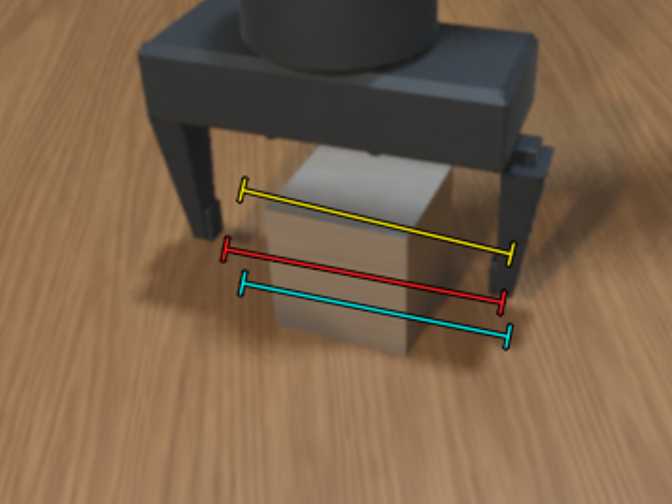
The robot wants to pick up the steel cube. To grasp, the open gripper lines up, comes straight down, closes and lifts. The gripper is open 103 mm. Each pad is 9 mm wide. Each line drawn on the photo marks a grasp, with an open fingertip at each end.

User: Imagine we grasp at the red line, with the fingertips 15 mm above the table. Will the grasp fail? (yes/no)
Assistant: no
